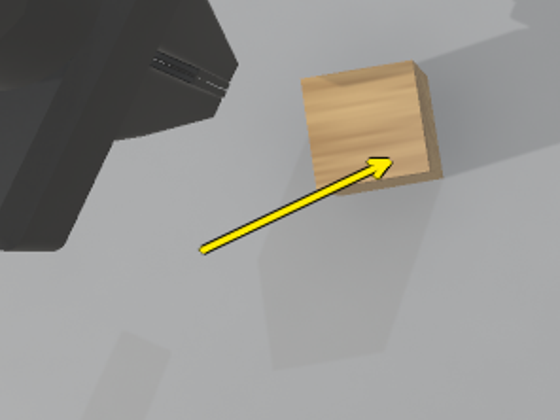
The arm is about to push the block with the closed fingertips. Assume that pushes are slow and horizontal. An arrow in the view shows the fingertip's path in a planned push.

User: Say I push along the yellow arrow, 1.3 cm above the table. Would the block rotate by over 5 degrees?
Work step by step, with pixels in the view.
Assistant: The push goes from (203, 249) to (387, 162).
In the view, it goes mostly right.
The center of mass is at (374, 130).
The push's line passes below the center of mass.
Pushing right, below the center of mass, turns it counterclockwise.
Answer: Yes
